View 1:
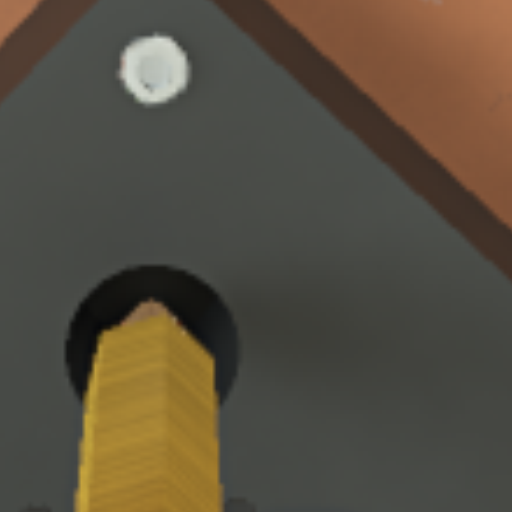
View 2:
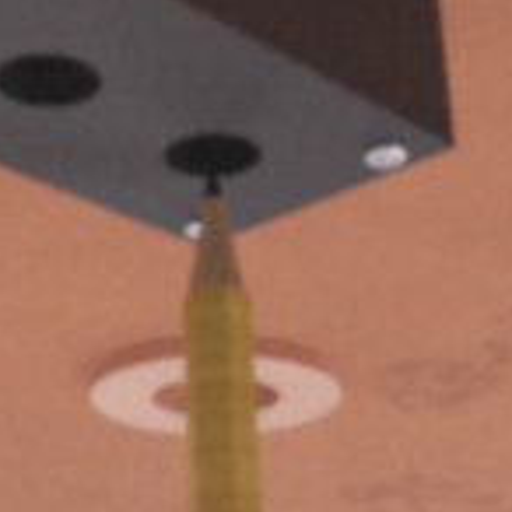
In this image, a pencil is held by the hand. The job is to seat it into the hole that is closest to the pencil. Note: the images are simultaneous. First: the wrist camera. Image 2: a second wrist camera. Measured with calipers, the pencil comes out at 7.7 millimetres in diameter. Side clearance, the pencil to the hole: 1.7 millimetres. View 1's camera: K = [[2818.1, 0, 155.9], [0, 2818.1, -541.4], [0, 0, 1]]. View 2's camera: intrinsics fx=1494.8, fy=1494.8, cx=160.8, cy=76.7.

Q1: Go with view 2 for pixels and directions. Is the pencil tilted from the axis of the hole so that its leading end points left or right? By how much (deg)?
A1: left, 1°
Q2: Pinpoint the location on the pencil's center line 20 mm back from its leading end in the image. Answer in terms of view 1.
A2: (149, 404)
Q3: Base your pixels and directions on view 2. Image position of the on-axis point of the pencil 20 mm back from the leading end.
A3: (218, 340)
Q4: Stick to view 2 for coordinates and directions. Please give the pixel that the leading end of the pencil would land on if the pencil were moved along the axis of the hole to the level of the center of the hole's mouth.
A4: (211, 169)
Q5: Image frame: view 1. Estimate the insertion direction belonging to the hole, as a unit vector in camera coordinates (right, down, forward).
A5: [-0.01, 0.00, 1.00]
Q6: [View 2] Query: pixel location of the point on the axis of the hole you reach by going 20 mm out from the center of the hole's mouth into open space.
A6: (216, 327)
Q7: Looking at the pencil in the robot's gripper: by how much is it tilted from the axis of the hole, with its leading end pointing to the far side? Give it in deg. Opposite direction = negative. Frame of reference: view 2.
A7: -1
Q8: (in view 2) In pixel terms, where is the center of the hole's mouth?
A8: (212, 156)
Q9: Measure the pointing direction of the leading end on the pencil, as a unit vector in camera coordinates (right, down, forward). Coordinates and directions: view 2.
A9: [-0.02, -0.88, 0.48]
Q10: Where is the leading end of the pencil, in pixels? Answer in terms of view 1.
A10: (151, 301)
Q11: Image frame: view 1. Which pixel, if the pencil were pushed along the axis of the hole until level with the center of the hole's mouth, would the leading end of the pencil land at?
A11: (151, 301)
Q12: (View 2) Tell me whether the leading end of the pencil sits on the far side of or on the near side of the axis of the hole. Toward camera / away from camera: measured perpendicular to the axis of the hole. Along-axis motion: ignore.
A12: far side
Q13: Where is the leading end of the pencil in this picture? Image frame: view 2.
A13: (211, 170)
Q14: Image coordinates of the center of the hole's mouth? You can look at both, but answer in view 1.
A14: (152, 352)
